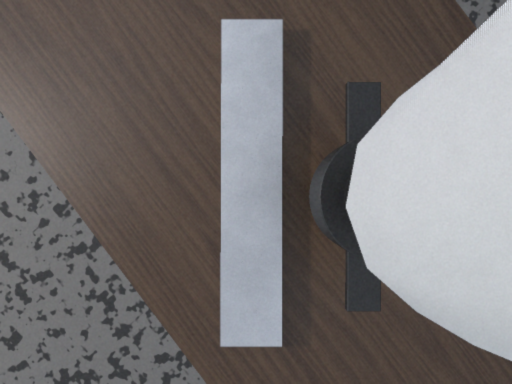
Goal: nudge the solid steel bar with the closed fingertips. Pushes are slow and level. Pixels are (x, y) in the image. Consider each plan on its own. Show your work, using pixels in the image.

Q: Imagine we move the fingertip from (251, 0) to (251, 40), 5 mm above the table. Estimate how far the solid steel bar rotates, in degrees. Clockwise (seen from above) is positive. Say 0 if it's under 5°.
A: Center of mass: (251, 182)
The line of the push goes through the center of mass.
That leaves almost no lever to turn it.
Answer: 0

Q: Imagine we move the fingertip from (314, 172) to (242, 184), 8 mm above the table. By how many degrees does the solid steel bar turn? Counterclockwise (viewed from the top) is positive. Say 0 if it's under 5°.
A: Center of mass: (251, 182)
The line of the push goes through the center of mass.
That leaves almost no lever to turn it.
Answer: 0

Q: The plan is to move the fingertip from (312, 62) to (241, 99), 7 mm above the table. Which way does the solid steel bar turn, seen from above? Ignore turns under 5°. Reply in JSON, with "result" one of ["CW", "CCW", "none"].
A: Center of mass: (251, 182)
Looking along the push, its line passes 56 mm right of the center of mass.
Pushing on the right turns it counterclockwise.
Answer: {"result": "CCW"}

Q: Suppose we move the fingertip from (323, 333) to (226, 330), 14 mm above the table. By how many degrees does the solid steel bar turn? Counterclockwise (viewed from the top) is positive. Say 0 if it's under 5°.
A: Center of mass: (251, 182)
Looking along the push, its line passes 103 mm left of the center of mass.
Pushing on the left turns it clockwise.
Answer: -18

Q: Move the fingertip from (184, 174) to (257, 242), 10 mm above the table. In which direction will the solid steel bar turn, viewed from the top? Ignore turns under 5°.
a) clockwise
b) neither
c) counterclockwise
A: Center of mass: (251, 182)
Looking along the push, its line passes 28 mm right of the center of mass.
Pushing on the right turns it counterclockwise.
Answer: c

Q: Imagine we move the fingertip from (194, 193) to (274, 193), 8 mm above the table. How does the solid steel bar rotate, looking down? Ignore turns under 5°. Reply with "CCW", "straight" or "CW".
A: Center of mass: (251, 182)
Looking along the push, its line passes 8 mm right of the center of mass.
Pushing on the right turns it counterclockwise.
Answer: CCW
